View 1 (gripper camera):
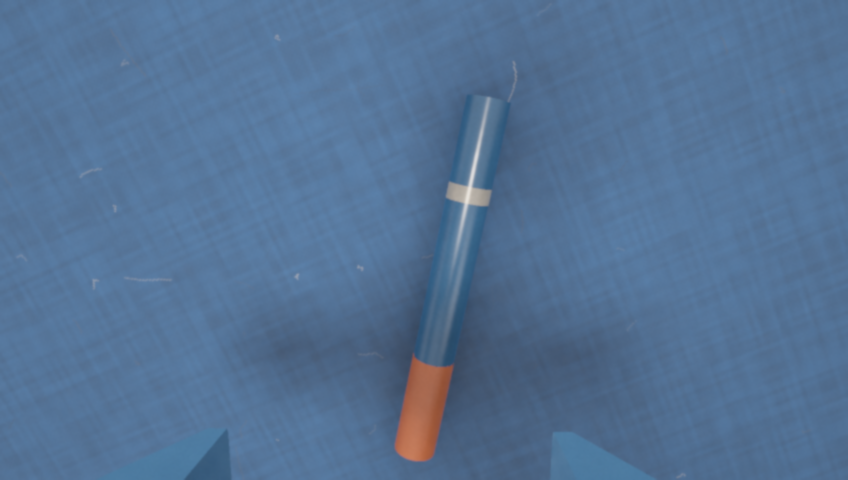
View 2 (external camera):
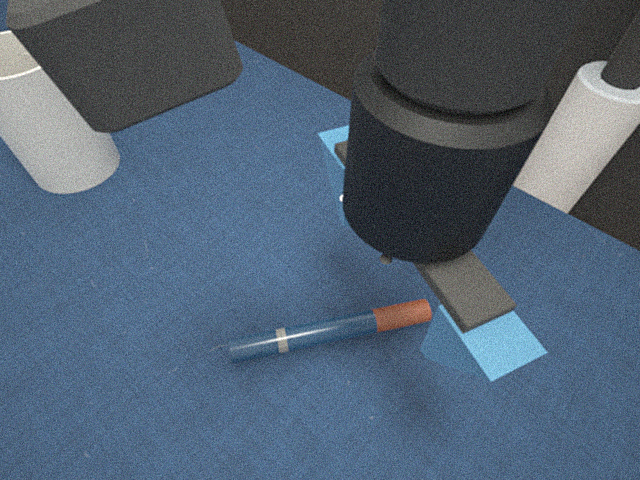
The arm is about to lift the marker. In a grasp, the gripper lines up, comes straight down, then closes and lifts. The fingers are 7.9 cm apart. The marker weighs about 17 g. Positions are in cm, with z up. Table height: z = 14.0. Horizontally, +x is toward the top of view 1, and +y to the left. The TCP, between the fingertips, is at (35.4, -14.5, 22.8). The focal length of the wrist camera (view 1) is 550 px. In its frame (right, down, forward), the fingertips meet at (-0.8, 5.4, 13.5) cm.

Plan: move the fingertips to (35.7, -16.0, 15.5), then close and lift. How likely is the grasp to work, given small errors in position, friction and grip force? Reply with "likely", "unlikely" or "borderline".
unlikely

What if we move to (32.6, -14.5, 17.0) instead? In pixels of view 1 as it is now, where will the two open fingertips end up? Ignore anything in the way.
(293, 433) and (513, 435)

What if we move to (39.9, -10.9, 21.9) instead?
(87, 270) and (404, 272)
